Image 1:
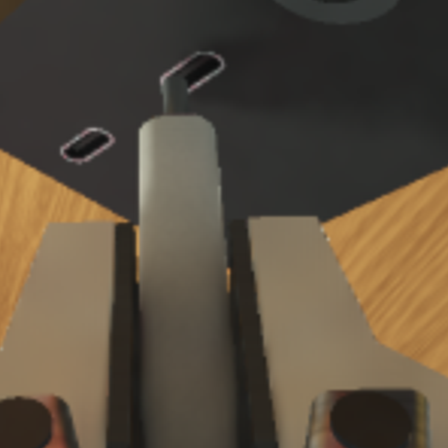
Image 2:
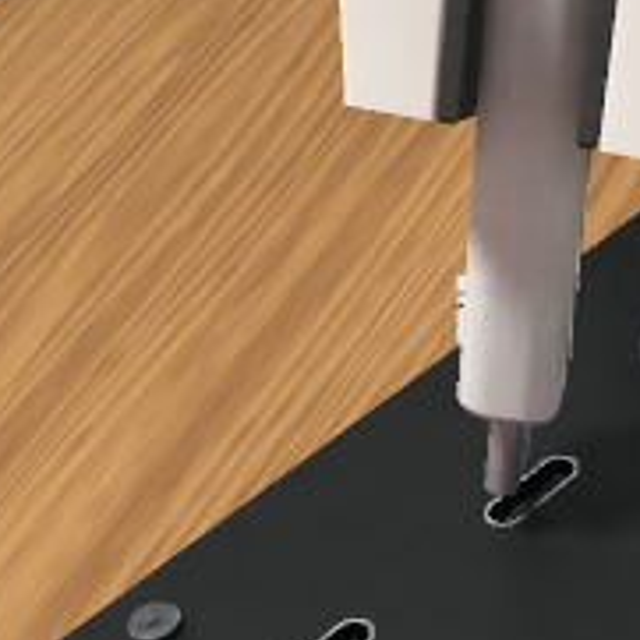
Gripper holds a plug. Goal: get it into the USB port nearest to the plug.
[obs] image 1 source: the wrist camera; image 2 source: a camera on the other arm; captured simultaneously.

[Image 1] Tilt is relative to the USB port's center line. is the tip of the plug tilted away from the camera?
yes
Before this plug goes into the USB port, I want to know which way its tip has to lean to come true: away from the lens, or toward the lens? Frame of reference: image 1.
Toward the lens
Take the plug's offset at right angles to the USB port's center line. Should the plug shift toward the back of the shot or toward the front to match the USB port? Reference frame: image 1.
Toward the front
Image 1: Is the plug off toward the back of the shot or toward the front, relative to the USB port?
Toward the back
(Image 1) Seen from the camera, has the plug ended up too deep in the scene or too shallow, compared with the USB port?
Too deep
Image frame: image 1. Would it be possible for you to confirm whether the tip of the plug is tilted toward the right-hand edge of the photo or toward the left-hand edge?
It is tilted toward the left-hand edge.
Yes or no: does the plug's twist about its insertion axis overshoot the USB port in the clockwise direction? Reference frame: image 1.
No
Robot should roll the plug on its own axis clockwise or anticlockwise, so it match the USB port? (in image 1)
clockwise
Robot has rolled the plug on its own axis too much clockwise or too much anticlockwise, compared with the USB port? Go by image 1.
anticlockwise
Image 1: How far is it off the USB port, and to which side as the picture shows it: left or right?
0.8 mm to the left
